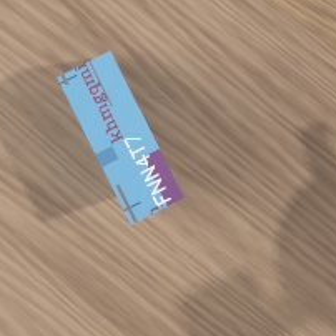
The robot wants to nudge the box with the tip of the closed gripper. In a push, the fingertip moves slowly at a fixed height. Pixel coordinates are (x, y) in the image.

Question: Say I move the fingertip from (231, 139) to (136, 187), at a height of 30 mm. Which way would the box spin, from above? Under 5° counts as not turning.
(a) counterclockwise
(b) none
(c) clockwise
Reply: c
